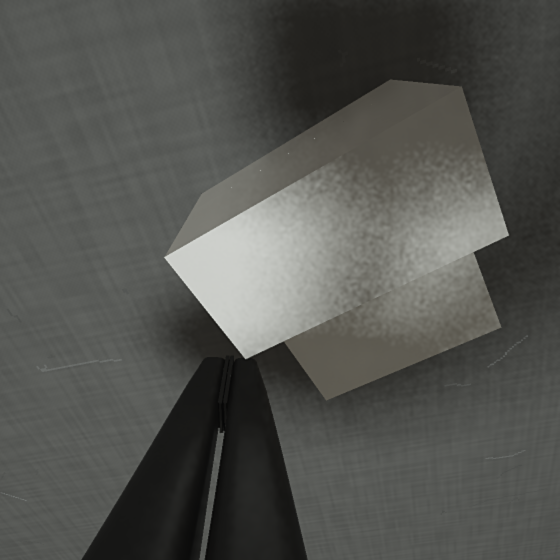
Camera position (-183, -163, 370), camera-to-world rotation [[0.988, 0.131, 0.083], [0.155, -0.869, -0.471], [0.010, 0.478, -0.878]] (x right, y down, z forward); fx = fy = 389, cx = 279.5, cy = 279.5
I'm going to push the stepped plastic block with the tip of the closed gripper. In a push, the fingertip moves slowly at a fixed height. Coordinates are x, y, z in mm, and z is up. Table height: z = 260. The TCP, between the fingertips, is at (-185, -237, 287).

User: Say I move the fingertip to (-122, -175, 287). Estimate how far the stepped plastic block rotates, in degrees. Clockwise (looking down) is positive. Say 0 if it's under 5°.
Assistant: 0
